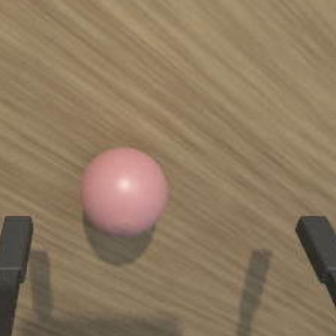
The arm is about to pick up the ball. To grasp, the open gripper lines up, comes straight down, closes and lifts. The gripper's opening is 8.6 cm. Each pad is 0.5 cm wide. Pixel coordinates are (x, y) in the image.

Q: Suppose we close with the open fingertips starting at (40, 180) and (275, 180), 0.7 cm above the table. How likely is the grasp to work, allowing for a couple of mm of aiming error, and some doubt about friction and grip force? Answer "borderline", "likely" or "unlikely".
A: likely
